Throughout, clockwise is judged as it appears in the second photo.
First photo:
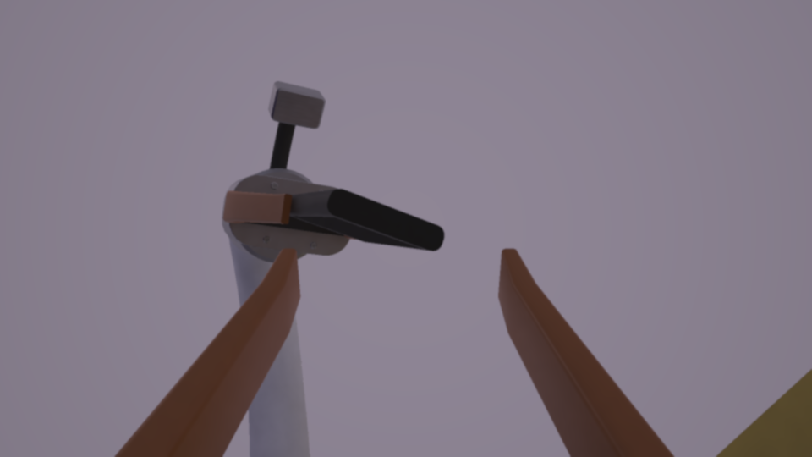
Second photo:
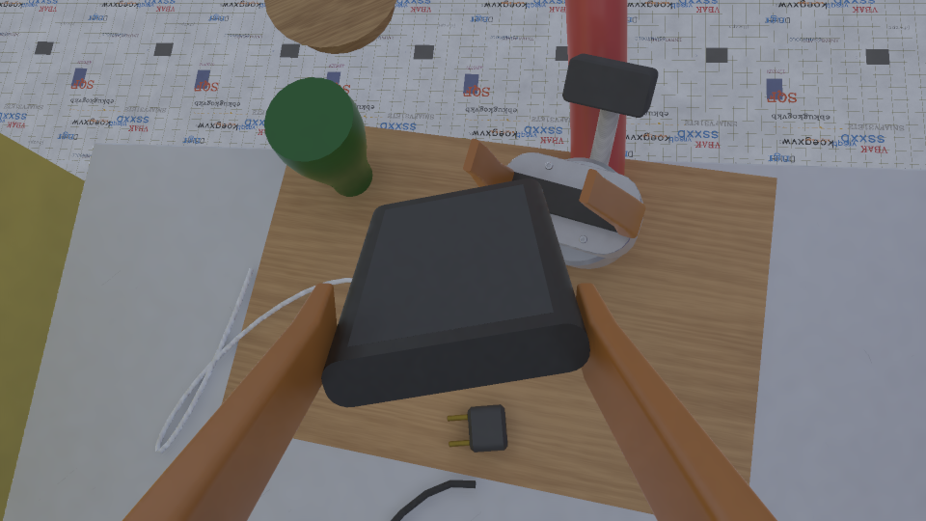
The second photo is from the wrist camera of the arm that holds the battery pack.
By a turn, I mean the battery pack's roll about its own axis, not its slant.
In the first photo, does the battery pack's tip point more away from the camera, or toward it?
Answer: toward

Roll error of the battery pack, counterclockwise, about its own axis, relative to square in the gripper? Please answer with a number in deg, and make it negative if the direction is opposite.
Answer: 11

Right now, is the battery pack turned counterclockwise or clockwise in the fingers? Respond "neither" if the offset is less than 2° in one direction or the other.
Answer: counterclockwise
